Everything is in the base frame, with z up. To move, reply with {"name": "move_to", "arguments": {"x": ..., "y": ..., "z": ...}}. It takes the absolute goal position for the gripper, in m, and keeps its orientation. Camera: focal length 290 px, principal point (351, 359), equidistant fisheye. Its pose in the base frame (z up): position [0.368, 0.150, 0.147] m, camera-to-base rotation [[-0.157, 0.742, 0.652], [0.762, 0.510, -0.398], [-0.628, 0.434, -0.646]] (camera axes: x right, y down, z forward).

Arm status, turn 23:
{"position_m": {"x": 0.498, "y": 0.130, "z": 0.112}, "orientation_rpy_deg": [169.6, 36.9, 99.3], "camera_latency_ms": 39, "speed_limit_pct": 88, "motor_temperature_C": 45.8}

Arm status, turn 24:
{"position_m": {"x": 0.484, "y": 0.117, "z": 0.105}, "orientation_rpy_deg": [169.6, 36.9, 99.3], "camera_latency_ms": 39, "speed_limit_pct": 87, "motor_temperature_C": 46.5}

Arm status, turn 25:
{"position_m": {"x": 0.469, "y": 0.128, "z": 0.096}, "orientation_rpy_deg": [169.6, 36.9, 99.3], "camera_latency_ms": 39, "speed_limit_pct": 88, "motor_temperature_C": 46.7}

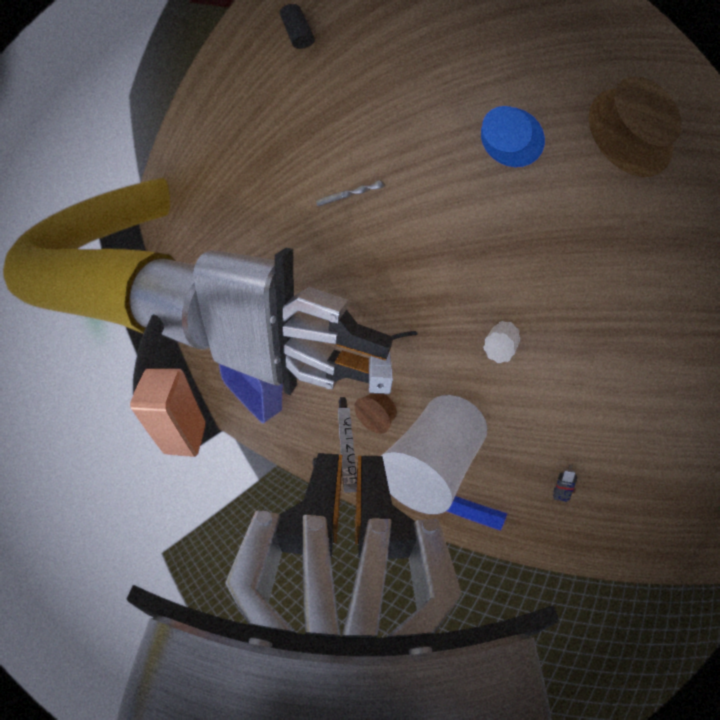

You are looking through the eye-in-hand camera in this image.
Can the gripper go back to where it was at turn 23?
{"name": "move_to", "arguments": {"x": 0.498, "y": 0.130, "z": 0.112}}
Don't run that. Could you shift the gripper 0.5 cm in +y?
{"name": "move_to", "arguments": {"x": 0.469, "y": 0.133, "z": 0.096}}
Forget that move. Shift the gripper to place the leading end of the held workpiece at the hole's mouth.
{"name": "move_to", "arguments": {"x": 0.481, "y": 0.131, "z": 0.064}}
